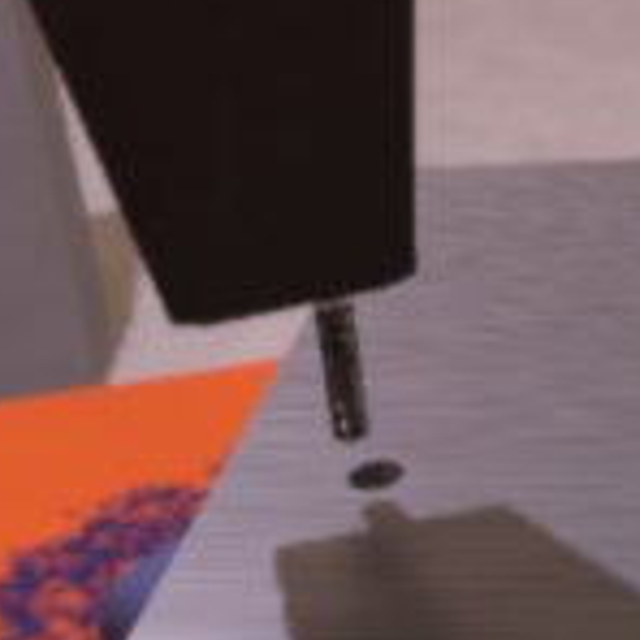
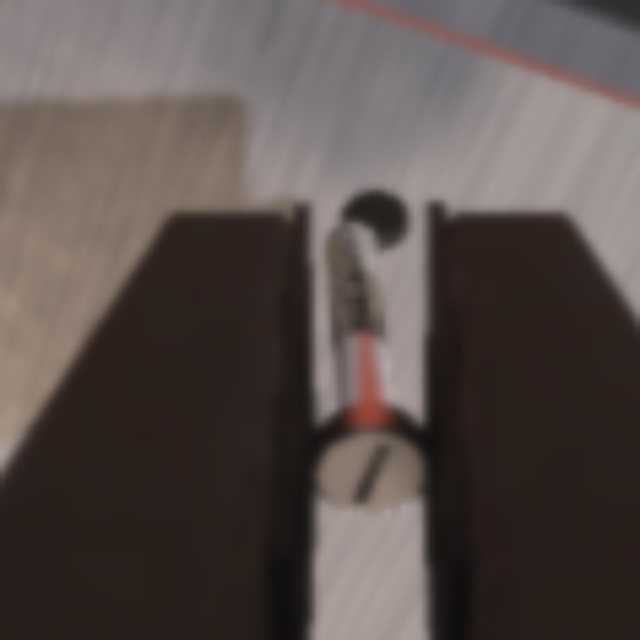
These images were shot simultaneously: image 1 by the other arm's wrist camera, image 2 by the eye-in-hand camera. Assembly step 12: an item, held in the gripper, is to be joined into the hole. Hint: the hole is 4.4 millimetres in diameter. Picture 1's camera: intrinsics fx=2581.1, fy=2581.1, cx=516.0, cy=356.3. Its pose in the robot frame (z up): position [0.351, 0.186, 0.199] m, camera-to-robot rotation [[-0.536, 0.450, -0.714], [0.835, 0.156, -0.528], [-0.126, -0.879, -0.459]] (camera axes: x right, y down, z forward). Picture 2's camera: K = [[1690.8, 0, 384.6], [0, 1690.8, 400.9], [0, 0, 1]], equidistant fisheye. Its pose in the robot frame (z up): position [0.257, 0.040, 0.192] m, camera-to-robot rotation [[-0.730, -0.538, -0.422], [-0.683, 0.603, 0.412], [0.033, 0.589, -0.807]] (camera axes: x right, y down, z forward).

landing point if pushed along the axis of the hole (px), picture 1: (361, 488)
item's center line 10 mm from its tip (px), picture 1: (334, 312)
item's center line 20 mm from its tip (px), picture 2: (370, 467)

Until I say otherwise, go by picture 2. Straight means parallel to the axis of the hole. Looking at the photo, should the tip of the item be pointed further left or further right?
It should be pointed further right.

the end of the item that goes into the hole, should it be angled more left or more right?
right

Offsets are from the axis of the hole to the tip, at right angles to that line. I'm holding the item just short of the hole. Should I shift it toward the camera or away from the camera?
I should shift it away from the camera.

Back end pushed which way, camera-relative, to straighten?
Toward the camera.

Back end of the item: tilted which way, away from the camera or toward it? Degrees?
Away from the camera, 2°
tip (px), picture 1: (351, 434)
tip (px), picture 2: (350, 243)
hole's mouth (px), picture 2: (374, 221)
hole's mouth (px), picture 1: (375, 475)
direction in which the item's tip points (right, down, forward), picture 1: [0.10, 0.90, 0.43]
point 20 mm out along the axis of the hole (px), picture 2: (385, 418)
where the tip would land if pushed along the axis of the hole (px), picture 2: (348, 203)
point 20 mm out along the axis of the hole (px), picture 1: (333, 238)

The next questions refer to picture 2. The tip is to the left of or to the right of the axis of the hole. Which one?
left
